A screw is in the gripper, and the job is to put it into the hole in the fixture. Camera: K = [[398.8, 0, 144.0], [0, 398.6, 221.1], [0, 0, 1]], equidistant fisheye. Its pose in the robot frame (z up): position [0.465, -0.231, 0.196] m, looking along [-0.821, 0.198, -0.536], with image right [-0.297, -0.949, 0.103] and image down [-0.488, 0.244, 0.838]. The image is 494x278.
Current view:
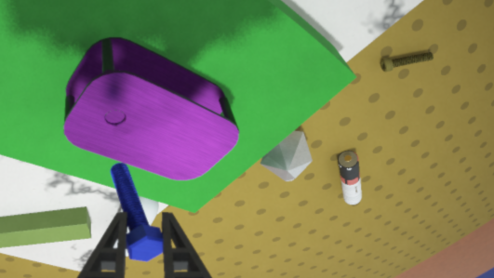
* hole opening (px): x=115, y=118
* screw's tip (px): x=118, y=169
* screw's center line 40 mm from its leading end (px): x=143, y=239
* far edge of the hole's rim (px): x=115, y=125
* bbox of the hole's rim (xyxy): [105, 111, 125, 125]
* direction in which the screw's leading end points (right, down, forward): [-0.26, -0.71, 0.65]
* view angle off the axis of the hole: 42.4 degrees
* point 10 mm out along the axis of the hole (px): x=116, y=134
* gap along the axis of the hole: 24 mm
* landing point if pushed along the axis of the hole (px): x=115, y=130

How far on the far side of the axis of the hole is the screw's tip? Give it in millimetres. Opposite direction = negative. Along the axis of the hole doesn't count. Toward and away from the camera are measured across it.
7

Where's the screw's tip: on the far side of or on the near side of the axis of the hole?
far side

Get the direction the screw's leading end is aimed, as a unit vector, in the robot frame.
[-0.11, 0.20, -0.97]

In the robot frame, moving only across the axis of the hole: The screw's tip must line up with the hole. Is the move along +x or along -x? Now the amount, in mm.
+x, 7 mm

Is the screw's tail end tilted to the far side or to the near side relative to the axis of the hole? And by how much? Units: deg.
near side, 9.6 degrees

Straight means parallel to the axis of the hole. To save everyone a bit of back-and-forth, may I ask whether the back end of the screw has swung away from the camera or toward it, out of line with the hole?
Toward
